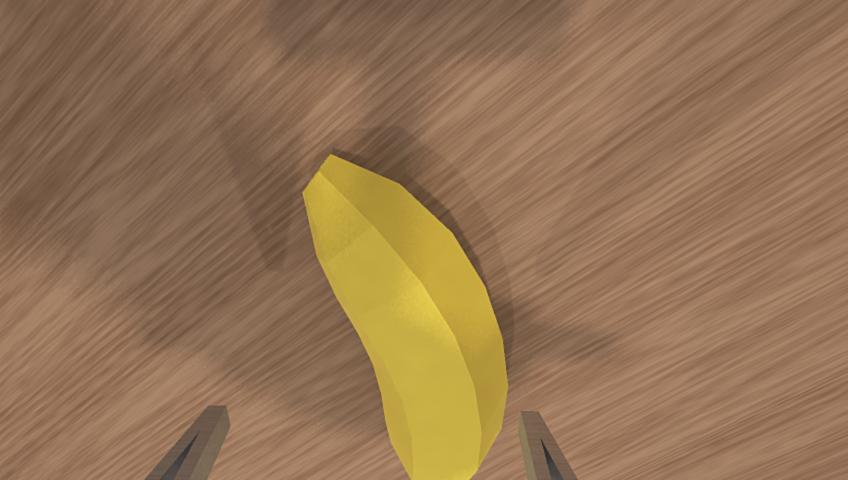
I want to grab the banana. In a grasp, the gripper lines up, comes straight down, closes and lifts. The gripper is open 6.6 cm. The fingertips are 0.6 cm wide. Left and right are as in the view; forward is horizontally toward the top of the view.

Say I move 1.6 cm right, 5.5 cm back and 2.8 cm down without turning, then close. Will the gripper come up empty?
Yes.

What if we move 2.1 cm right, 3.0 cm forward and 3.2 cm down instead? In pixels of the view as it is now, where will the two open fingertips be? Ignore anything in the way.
(332, 237) and (588, 242)
